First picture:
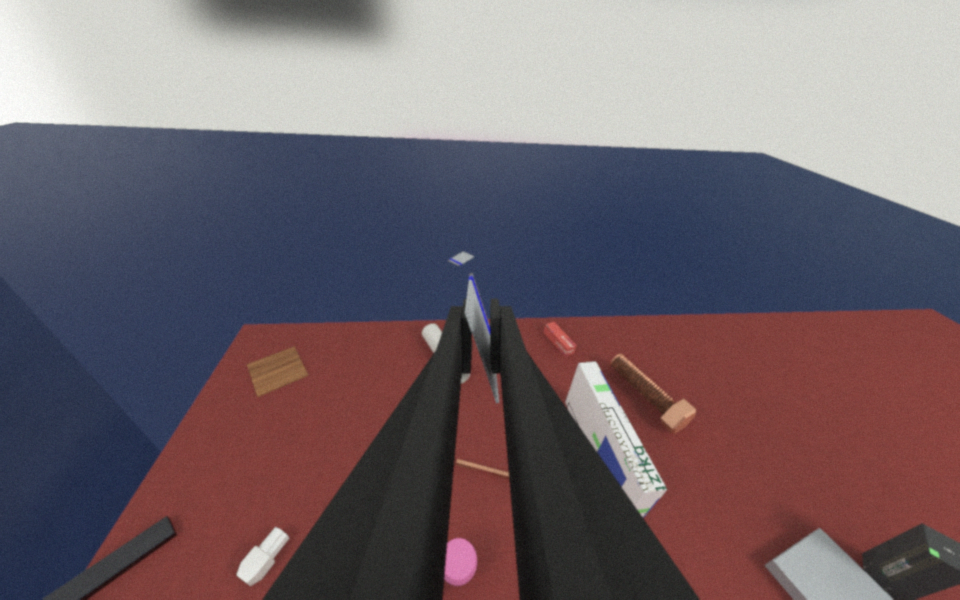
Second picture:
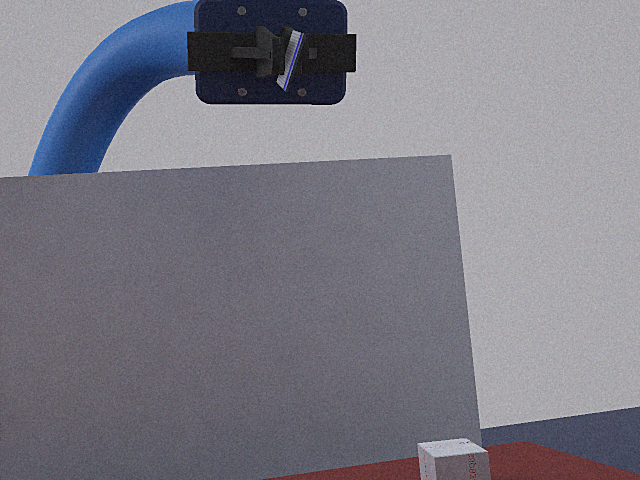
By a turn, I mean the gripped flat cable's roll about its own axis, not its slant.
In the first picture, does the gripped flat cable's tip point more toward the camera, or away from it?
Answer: Away
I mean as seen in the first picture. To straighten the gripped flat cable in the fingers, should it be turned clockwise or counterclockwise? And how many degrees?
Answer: Clockwise, 18°
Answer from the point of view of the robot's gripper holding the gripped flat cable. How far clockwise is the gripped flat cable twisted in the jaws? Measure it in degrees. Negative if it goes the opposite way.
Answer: -18
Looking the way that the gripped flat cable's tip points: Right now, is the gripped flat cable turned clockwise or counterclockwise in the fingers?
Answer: Counterclockwise
